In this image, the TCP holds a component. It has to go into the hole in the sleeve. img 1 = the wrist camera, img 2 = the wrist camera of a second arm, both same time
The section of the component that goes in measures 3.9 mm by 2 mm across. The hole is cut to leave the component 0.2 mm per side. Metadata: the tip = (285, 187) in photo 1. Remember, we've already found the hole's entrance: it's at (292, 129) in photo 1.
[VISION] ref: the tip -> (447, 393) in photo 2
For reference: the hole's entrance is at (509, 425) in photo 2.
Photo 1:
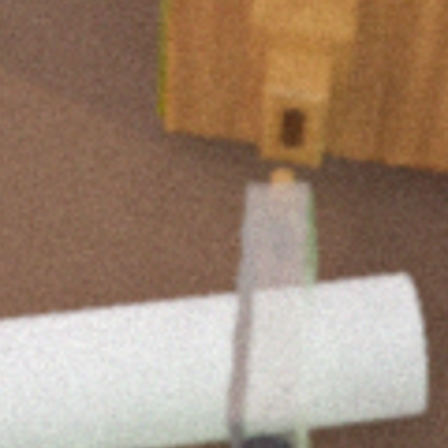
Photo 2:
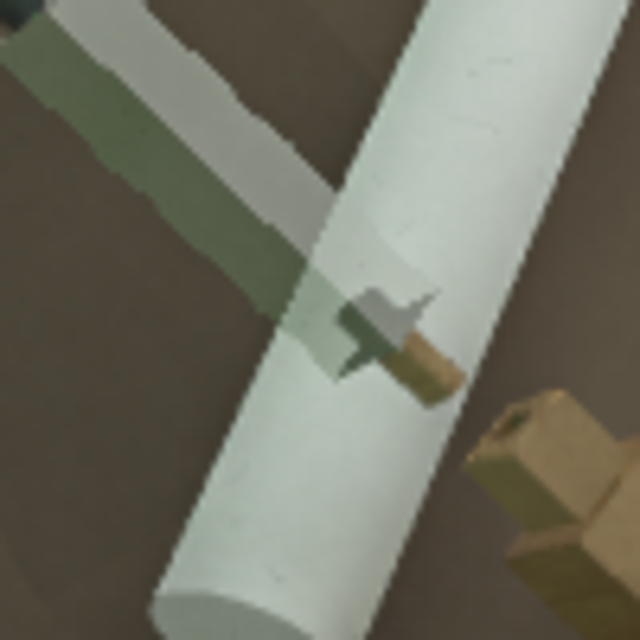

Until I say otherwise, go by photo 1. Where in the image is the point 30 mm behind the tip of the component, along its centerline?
(270, 399)

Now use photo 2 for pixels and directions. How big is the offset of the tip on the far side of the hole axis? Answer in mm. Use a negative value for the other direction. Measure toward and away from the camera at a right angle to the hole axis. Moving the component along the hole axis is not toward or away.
+3.5

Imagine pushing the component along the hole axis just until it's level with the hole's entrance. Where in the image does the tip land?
(486, 431)

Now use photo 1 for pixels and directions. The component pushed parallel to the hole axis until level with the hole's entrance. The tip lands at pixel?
(287, 163)

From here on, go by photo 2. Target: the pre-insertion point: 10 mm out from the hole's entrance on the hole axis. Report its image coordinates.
(401, 320)

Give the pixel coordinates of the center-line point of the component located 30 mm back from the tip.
(119, 78)

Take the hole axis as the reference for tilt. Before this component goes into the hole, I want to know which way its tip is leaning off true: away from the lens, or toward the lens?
Away from the lens

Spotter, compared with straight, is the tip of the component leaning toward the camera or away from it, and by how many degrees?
Away from the camera, 2°

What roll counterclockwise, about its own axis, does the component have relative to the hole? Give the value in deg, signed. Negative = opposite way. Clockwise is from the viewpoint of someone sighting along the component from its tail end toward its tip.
+11
